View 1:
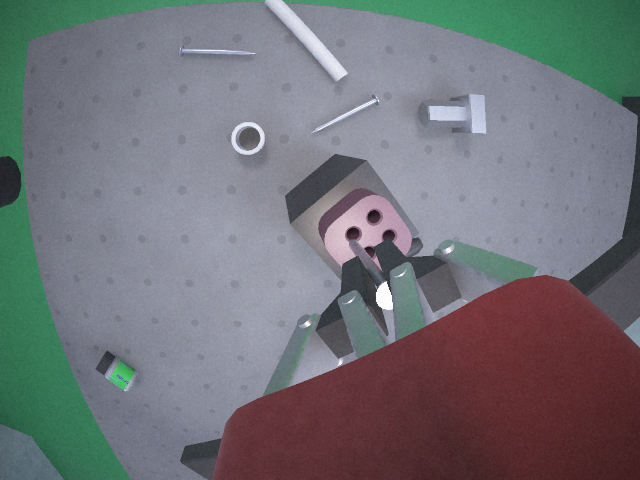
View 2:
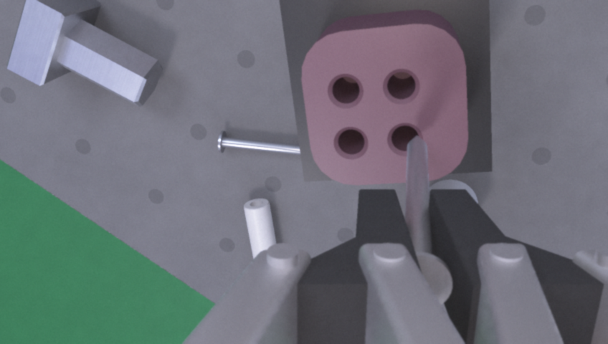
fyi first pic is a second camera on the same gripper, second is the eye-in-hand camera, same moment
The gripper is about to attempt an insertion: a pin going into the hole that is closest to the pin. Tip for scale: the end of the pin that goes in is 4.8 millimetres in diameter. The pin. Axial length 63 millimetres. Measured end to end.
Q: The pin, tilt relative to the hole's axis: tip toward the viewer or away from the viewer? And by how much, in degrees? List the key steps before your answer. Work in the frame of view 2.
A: If it were straight, the pin would be seen about 19° from end-on
It's seen about 21° from end-on
Its back end leans 21 - 19 = 2° away from the viewer, so its tip points toward the viewer
Answer: Toward, 2 deg
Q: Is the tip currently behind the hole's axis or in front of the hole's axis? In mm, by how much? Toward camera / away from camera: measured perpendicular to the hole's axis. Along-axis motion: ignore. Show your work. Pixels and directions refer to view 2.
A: View 2: tip at (417, 136), hole at (405, 139)
View 1: tip at (350, 240), hole at (353, 234)
Let g be the gap along the axis, d the offset away from view 2's camera, and s the offset to the right in view 2
s ≈ 2.9 mm
In view 2 it looks -0.8 mm out along the axis: 0.33 g + 0.94 d - 0.03 s = -0.8
In view 1 it looks 1.2 mm out along the axis: 0.37 g - 0.93 d - 0.08 s = 1.2
Solving: g = 1.0 mm, d = -1.1 mm
Answer: In front, 1.1 mm
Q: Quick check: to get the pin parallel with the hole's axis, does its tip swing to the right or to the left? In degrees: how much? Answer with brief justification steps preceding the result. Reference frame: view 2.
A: Tip at (417, 136)
50 mm back along its center line: (417, 241)
If it were straight, that would be at (418, 231)
The difference has a component of 0.1 px to the right
At about 5.83 px/mm, that's 0.1 / 5.83 = 0.0 mm
Its back end leans asin(0.0 / 50) = 0° that way
Answer: 0 deg
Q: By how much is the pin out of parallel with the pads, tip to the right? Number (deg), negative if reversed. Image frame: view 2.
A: 9
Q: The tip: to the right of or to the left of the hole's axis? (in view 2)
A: Right
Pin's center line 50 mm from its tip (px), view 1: (379, 279)
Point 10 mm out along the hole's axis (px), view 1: (358, 240)
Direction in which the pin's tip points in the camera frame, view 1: [-0.12, -0.27, 0.96]
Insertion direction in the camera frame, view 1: [-0.14, -0.30, 0.94]
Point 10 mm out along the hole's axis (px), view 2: (404, 153)
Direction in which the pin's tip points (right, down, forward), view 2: [0.16, -0.42, 0.90]
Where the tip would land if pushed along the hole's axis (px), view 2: (417, 135)
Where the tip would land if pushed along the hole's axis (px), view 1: (350, 239)
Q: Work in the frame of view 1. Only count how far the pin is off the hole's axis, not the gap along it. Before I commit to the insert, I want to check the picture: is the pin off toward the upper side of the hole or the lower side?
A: It's off toward the lower side in the picture.
